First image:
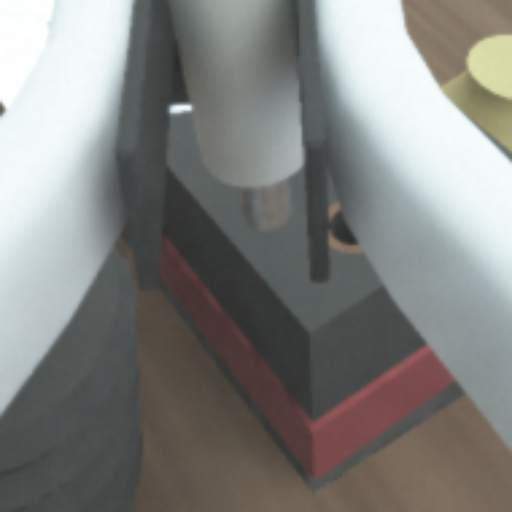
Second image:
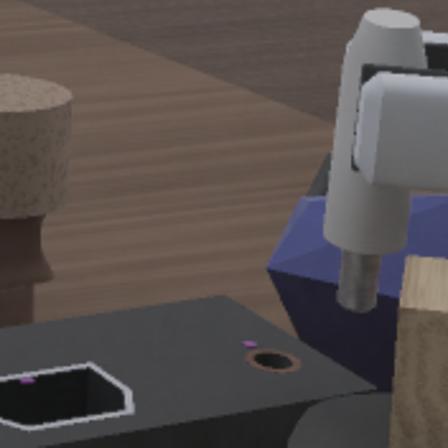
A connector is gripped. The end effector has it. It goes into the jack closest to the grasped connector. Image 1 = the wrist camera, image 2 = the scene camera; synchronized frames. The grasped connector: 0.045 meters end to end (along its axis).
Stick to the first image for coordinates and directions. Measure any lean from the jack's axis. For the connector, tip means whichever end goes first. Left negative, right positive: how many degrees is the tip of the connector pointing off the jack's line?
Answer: 4°

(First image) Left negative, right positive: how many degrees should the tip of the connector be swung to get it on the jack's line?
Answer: -4°

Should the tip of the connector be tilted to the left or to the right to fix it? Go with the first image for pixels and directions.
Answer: The tip should be tilted to the left.

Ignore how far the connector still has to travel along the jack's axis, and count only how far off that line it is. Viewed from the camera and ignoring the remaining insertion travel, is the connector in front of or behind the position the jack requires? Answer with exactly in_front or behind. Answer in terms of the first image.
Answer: in_front

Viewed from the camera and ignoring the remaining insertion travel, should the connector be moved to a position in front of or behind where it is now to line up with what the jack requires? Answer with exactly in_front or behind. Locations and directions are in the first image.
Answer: behind

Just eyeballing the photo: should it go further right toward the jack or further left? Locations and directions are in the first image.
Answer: It should go further right.

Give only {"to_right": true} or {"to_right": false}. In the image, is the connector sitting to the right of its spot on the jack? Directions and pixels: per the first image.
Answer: {"to_right": false}

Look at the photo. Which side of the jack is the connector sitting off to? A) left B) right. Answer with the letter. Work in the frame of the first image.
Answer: A
